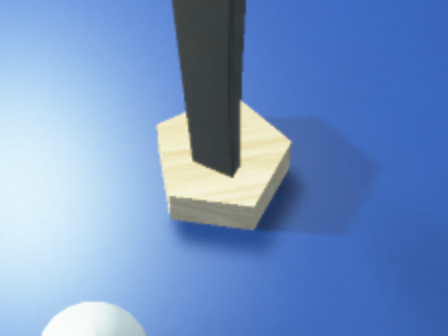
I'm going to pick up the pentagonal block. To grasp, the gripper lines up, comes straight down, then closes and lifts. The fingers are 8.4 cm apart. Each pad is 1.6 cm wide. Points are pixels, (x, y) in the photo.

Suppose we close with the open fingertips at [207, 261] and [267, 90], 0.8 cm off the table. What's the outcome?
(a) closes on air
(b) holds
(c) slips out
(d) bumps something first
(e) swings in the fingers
b
